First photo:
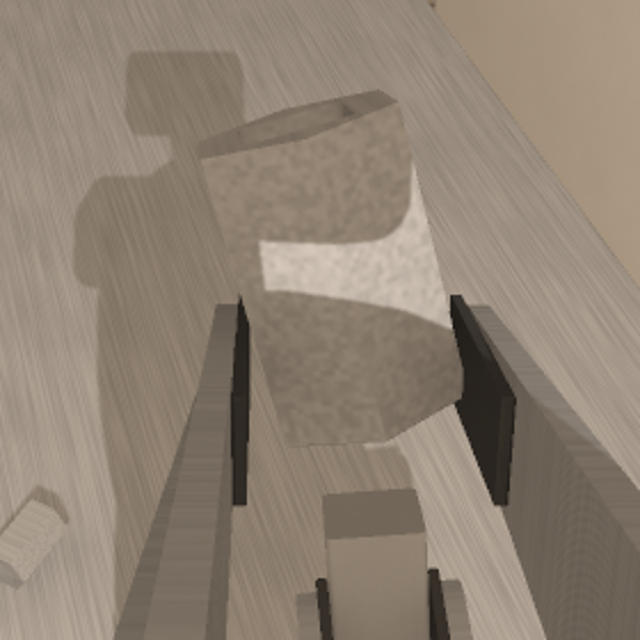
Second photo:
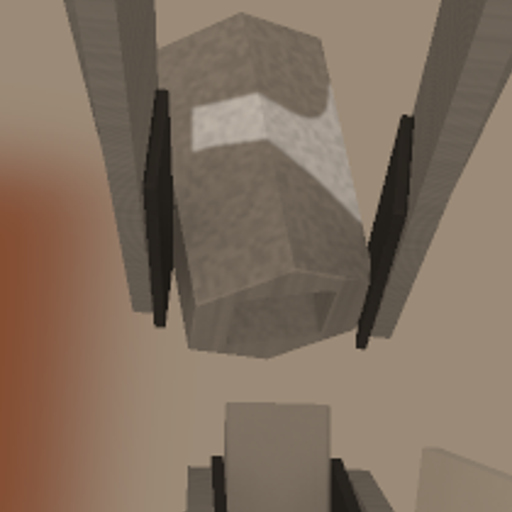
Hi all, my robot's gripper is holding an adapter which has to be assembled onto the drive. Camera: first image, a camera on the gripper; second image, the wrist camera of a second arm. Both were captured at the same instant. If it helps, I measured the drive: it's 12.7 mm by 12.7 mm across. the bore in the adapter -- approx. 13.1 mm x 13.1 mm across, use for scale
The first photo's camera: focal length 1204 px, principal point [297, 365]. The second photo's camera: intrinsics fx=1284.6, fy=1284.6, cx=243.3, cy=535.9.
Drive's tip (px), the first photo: [372, 512]
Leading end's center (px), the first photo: [369, 402]
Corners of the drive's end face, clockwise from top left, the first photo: [321, 494], [415, 487], [427, 532], [325, 540]
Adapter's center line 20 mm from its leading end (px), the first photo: [329, 255]
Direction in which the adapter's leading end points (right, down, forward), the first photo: [0.26, 0.90, 0.34]
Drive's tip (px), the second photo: [275, 421]
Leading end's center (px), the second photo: [279, 318]
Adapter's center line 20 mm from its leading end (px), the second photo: [252, 182]
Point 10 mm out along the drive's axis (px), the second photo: [276, 347]
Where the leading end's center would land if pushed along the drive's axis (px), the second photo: [278, 425]
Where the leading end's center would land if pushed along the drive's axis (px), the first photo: [374, 506]
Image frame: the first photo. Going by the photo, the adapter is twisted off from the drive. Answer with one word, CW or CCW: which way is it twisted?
CCW
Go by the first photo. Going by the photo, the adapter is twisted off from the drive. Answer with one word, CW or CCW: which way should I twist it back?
CW
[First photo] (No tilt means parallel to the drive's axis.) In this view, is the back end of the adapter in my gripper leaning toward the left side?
Yes
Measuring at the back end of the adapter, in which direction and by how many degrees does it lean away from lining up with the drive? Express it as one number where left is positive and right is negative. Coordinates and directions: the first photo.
+11°
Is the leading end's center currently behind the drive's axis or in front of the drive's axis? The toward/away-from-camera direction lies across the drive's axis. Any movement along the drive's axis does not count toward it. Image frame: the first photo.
Behind
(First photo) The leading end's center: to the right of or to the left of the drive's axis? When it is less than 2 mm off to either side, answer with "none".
none
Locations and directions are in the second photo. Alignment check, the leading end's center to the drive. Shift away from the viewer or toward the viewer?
Toward
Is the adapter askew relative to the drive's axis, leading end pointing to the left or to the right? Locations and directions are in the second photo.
Right
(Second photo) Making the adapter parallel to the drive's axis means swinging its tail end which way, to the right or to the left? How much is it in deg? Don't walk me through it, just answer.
Right, 11°
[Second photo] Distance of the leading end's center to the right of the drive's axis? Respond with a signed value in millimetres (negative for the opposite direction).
0.4
